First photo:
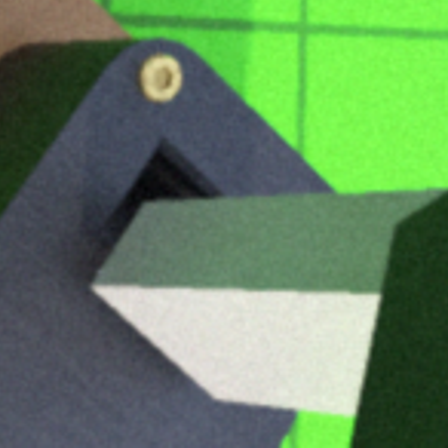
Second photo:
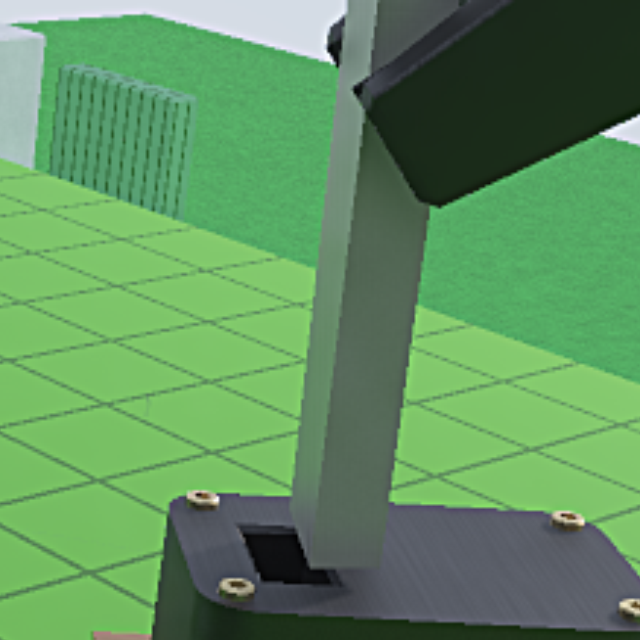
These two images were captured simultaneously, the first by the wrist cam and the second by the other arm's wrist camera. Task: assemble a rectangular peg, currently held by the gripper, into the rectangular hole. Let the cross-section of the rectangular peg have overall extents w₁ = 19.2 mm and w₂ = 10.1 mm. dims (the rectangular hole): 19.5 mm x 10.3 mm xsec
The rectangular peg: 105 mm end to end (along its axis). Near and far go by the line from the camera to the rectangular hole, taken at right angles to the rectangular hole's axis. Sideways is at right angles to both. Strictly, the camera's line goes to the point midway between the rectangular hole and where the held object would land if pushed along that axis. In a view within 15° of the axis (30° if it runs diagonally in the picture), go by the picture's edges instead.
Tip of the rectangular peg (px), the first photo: (180, 300)
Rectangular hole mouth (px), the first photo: (196, 243)
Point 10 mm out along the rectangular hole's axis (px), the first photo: (249, 251)
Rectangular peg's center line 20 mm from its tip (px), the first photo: (292, 304)
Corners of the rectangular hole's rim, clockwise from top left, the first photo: (164, 148), (277, 255), (228, 338), (109, 231)
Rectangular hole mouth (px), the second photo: (287, 554)
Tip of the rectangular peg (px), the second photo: (333, 537)
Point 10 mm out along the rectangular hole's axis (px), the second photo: (298, 490)
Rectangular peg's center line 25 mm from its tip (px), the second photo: (353, 376)
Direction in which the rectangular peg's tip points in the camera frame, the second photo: [-0.02, 0.86, 0.52]
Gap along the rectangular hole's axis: 2.9 mm
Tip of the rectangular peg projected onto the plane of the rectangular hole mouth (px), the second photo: (330, 555)
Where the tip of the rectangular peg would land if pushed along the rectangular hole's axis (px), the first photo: (165, 297)

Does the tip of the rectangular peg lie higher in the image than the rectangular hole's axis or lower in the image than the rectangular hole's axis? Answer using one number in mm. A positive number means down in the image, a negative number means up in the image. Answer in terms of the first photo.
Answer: 5.8

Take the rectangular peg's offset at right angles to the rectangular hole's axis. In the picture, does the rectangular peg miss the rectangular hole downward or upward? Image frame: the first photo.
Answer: It misses downward in the picture.

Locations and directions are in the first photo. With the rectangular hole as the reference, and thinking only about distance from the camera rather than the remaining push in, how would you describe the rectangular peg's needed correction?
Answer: Further from the camera

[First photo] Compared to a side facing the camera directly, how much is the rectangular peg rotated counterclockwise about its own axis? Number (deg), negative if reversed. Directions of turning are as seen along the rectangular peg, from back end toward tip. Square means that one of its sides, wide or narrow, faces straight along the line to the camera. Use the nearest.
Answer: -33

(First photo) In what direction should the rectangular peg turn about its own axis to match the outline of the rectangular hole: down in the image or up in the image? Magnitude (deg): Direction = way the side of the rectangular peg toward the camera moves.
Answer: 2 degrees down

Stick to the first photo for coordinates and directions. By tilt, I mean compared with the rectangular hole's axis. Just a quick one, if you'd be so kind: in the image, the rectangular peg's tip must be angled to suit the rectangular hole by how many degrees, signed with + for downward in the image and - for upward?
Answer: -5°
